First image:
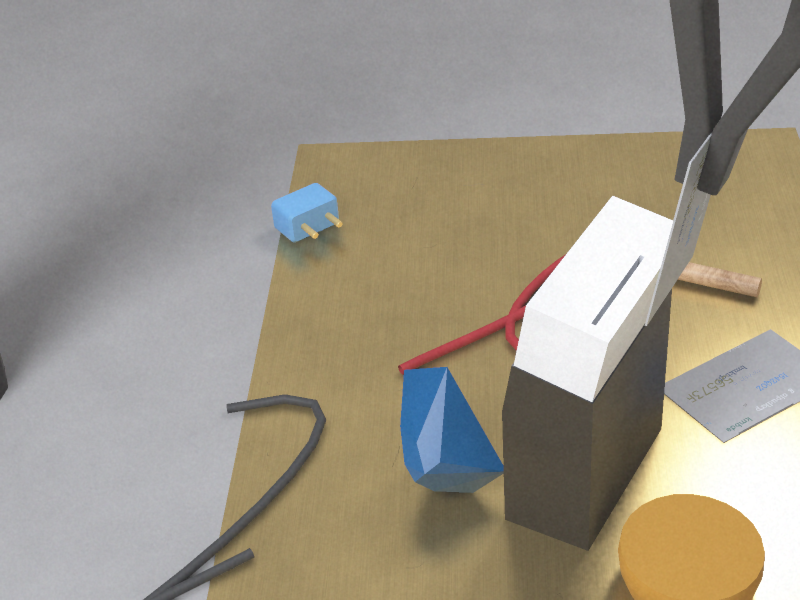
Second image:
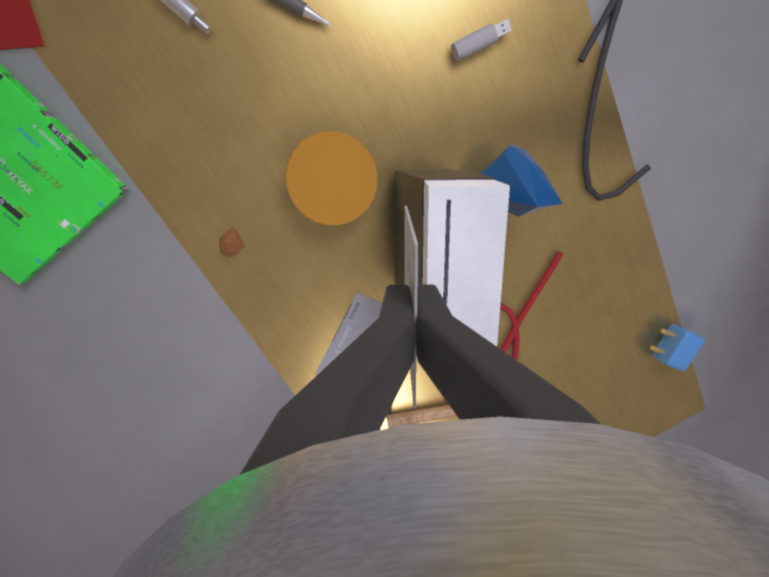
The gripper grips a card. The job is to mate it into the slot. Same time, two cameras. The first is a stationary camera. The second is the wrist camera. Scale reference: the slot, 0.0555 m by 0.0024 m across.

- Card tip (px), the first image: (669, 290)
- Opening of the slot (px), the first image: (618, 289)
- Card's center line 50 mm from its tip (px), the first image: (694, 200)
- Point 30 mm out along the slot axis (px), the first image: (632, 237)
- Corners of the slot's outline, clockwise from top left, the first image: (640, 254), (644, 256), (595, 325), (590, 323)
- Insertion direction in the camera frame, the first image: [-0.09, 0.73, 0.68]
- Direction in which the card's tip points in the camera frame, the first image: [-0.07, 0.73, 0.68]
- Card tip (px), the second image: (405, 260)
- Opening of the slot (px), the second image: (446, 253)
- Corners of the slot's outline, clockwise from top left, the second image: (446, 199), (451, 199), (447, 304), (442, 304)
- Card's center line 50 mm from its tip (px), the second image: (410, 293)
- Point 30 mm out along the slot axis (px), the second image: (454, 270)
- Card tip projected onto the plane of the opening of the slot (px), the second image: (405, 255)
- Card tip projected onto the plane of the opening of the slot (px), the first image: (664, 307)
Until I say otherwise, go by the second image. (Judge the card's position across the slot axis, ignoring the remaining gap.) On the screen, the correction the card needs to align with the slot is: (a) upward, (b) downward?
(a) upward
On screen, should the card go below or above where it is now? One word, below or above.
above
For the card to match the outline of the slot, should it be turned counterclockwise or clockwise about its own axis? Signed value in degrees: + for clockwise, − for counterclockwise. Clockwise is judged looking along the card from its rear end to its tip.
0
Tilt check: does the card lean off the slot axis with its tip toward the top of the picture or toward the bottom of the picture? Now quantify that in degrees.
Down, 1 deg
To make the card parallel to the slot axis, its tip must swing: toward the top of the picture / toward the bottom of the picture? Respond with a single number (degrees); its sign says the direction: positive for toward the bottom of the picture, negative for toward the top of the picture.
-1
